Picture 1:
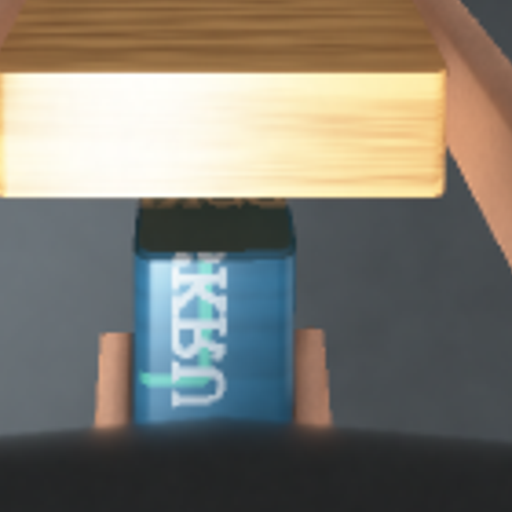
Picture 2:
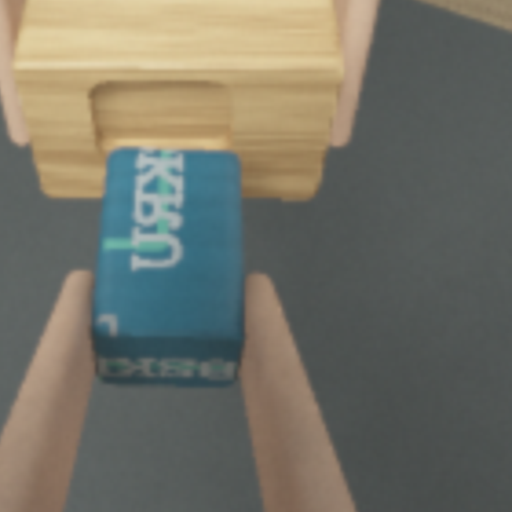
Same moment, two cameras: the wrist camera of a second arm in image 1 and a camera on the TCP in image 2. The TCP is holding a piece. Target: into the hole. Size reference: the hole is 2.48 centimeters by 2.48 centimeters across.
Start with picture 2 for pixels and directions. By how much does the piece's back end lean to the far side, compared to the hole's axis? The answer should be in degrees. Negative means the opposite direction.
0
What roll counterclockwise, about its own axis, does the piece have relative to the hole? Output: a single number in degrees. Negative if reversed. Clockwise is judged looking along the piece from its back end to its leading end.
-1
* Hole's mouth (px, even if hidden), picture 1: (198, 121)
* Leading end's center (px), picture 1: (214, 199)
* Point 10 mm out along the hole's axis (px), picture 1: (199, 190)
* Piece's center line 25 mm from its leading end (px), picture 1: (212, 366)
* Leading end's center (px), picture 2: (173, 180)
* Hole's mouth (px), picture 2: (162, 123)
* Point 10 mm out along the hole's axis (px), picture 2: (161, 173)
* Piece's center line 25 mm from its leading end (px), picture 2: (168, 331)
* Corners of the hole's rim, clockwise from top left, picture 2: (85, 80), (236, 81), (230, 161), (98, 160)
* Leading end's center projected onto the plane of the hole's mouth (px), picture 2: (174, 123)
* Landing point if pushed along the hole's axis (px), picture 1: (213, 121)
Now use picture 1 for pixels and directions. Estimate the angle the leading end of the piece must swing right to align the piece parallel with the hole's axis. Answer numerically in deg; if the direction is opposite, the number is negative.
-1
